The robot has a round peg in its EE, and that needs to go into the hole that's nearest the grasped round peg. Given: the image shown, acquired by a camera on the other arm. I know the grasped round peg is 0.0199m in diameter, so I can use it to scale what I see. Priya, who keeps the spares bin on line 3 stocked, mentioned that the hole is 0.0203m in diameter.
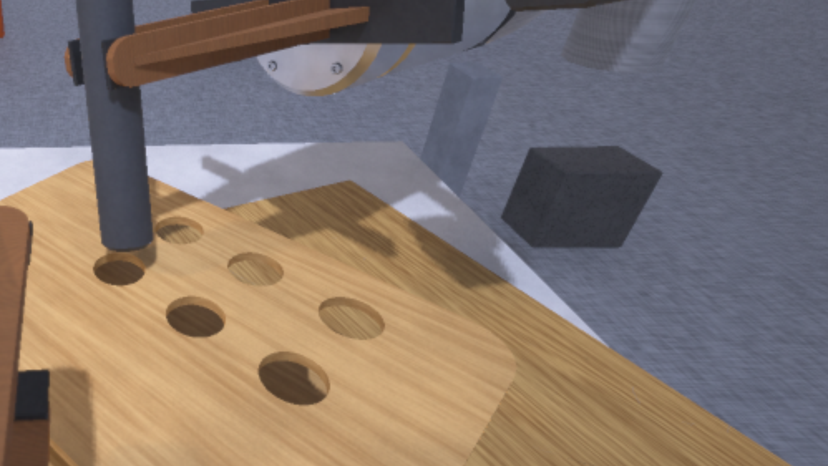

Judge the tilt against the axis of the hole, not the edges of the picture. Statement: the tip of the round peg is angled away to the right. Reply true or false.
true
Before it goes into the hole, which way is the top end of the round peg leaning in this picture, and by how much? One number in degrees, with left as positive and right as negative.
5.4°
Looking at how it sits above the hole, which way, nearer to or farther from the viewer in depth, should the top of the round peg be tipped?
Toward the viewer
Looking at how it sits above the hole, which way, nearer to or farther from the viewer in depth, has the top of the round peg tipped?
Away from the viewer
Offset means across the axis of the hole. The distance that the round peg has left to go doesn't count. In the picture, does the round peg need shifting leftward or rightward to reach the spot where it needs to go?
It needs shifting leftward.
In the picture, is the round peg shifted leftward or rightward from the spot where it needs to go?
It's shifted rightward.
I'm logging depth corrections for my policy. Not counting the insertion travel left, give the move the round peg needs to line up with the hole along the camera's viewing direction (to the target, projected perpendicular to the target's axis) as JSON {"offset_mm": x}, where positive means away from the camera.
{"offset_mm": -2.1}
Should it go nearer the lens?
Yes
